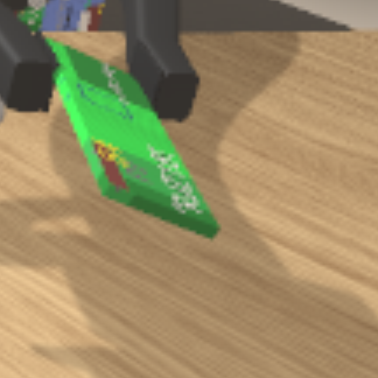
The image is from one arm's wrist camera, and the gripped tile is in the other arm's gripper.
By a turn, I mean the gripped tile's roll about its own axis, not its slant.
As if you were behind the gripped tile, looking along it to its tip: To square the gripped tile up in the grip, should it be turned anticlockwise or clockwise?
Clockwise
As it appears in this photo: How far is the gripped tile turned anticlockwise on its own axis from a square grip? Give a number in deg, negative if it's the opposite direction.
-17
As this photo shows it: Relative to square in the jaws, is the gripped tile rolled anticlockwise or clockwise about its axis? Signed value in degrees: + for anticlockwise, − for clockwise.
-17
